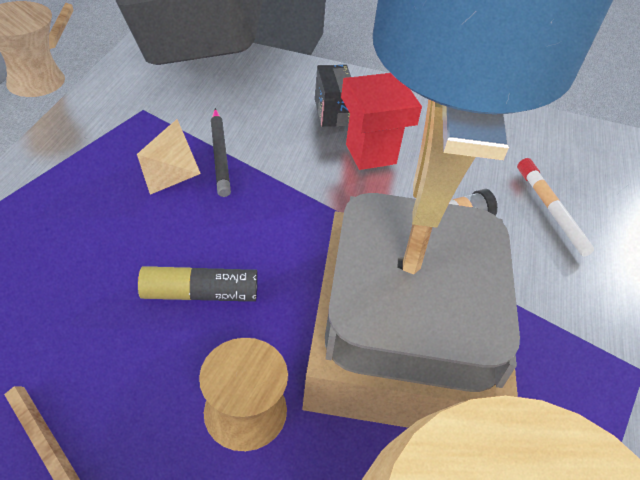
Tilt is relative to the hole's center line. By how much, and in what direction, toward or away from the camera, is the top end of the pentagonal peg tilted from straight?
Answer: 4° away from the camera

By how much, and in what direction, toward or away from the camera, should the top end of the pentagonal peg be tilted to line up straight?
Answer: 4° toward the camera

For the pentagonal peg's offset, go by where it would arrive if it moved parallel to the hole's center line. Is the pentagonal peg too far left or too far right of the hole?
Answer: right

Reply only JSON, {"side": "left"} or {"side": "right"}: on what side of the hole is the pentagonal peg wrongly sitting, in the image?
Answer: {"side": "right"}

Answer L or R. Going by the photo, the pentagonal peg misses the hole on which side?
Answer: R

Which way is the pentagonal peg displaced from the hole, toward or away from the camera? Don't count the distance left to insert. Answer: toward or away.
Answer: toward

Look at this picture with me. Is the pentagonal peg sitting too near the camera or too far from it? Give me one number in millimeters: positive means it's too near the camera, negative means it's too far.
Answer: +3.3 mm

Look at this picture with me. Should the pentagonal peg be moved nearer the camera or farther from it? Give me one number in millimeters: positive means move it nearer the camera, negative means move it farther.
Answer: -3.3 mm
